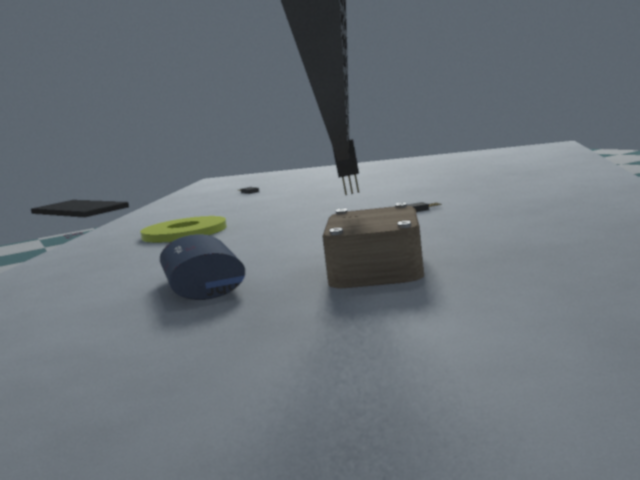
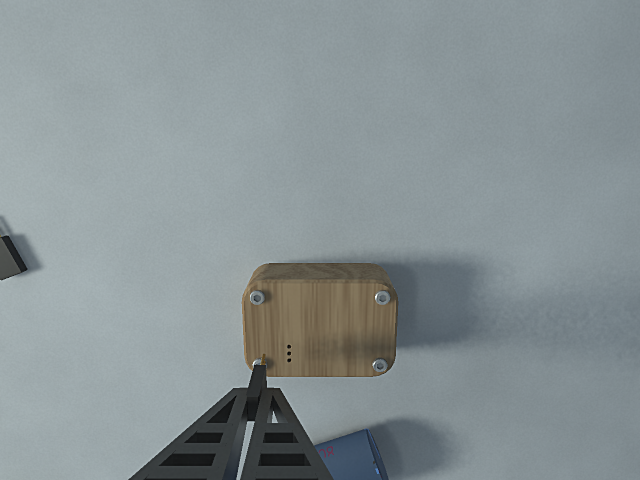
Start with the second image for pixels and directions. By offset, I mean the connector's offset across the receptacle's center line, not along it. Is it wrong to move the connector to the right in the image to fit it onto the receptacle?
No

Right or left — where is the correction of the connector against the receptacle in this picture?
Right

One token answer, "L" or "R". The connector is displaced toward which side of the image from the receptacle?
L

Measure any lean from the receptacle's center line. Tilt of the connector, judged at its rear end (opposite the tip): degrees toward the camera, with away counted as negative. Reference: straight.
-4.4°
